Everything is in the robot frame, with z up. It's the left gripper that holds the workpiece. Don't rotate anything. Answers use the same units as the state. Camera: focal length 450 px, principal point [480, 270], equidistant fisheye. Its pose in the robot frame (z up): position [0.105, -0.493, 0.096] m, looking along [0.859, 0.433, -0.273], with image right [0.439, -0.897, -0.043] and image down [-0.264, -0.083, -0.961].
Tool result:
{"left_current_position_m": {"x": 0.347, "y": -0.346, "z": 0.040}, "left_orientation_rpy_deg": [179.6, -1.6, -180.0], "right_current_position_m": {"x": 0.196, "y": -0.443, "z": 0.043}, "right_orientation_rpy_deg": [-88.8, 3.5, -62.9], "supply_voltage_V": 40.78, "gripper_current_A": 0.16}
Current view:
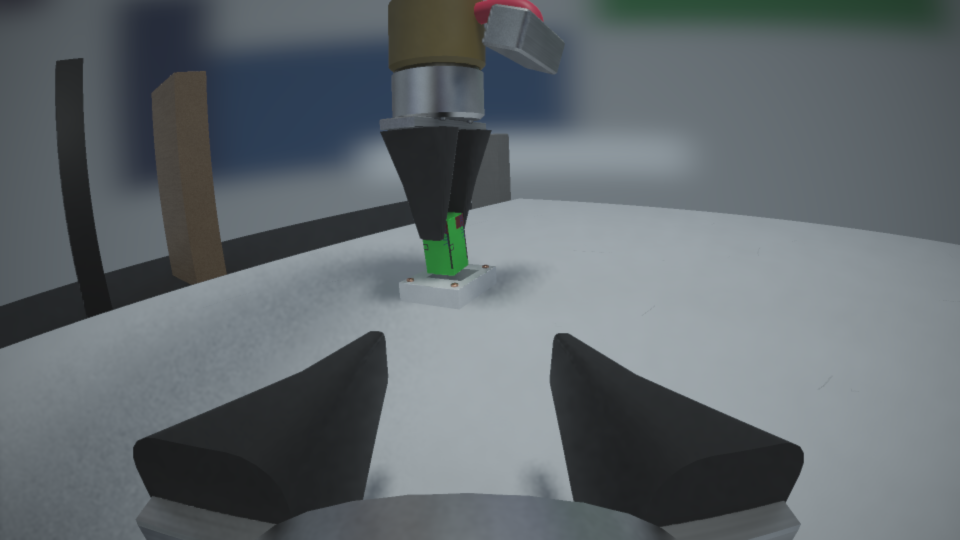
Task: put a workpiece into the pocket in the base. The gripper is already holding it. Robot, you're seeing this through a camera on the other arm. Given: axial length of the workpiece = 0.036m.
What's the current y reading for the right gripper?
-0.443 m
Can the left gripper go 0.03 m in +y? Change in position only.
{"x": 0.000, "y": 0.030, "z": 0.000}
